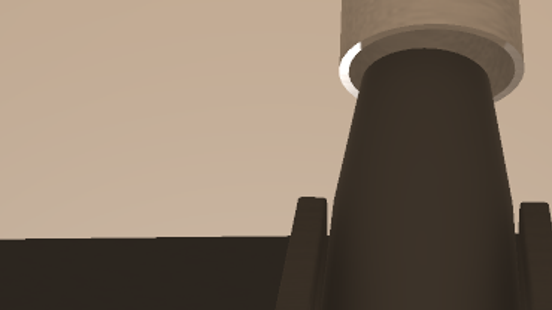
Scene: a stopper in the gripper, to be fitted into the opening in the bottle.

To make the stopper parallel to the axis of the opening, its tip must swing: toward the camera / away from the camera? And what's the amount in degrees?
toward, 5 deg

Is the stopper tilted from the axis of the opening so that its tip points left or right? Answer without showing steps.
right

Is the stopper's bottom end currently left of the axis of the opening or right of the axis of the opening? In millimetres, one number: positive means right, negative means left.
-1.0

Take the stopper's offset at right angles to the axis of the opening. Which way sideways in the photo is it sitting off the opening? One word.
left
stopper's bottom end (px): (425,86)
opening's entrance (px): (431,72)
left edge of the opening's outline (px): (348,74)
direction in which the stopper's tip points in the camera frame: [0.01, -0.74, 0.67]
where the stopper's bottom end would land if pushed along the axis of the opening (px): (425,74)
